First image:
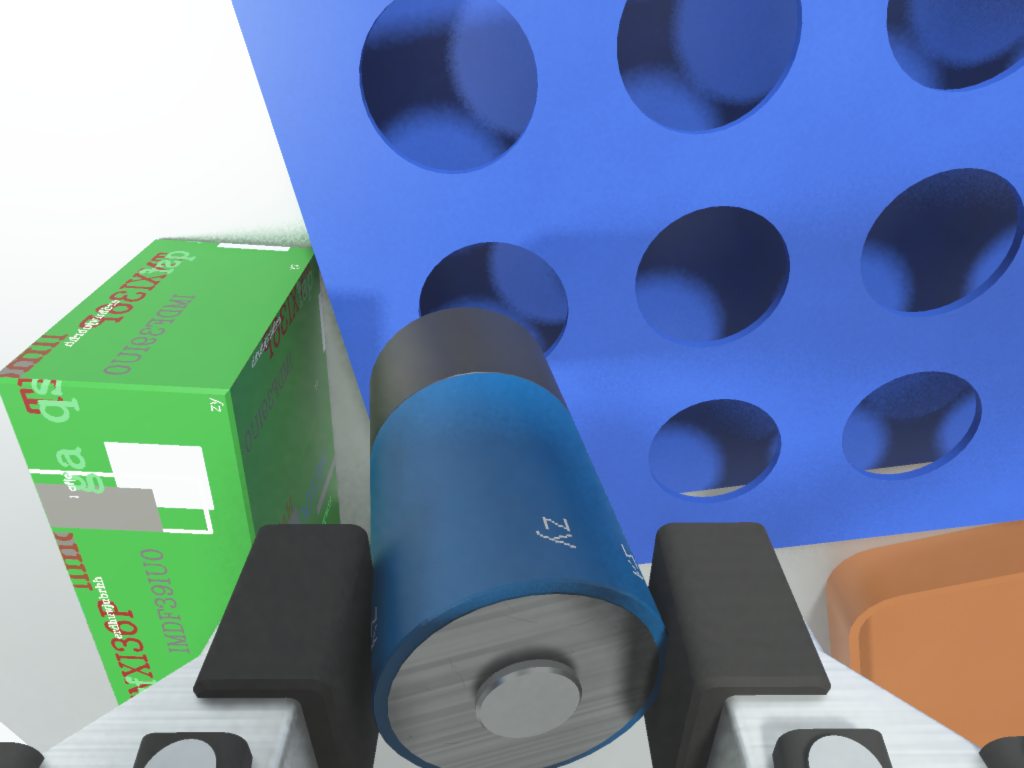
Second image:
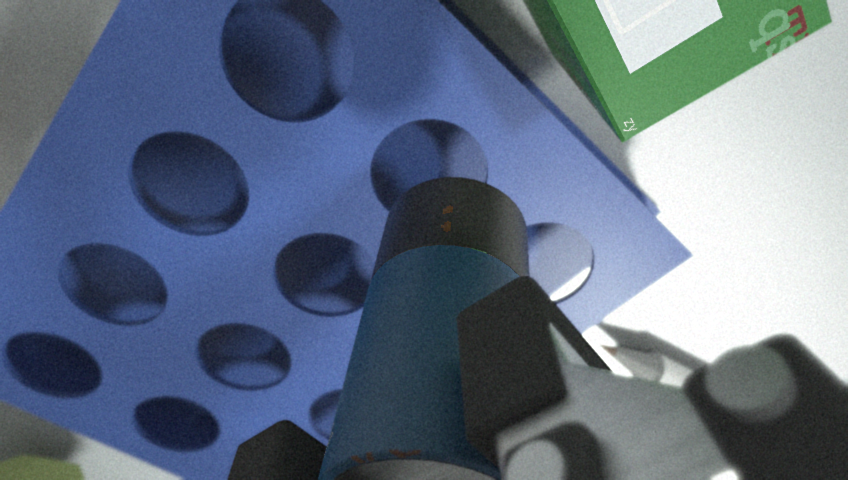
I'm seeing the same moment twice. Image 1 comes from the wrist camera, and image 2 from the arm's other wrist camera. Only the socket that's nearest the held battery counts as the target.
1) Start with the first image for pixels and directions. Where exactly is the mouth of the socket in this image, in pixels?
(493, 312)

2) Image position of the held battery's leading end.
(460, 387)

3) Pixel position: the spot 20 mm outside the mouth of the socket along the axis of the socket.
(491, 371)

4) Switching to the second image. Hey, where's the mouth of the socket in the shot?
(429, 175)

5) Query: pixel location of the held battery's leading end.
(455, 234)

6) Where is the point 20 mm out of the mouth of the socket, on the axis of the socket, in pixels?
(431, 221)

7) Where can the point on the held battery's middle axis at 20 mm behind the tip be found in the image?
(447, 316)

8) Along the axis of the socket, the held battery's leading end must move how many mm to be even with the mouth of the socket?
27 mm

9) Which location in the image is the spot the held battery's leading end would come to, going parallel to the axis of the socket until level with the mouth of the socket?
(448, 169)

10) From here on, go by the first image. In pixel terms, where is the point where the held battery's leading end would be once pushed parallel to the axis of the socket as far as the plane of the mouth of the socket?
(469, 304)

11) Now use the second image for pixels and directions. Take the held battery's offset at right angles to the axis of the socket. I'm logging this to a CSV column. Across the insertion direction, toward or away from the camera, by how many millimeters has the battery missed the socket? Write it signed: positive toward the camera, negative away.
1

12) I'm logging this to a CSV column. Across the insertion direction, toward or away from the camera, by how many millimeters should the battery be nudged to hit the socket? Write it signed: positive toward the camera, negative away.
-1

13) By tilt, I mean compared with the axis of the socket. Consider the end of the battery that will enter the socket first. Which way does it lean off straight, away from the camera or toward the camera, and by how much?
Toward the camera, 6.4°

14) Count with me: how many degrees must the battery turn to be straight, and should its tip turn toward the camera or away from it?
6.4 degrees, away from the camera.

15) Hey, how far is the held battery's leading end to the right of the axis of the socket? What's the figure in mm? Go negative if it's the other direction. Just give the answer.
4

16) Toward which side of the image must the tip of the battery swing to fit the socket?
Left

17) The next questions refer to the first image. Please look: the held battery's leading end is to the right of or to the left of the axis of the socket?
left

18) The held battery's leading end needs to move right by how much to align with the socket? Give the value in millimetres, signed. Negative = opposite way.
4
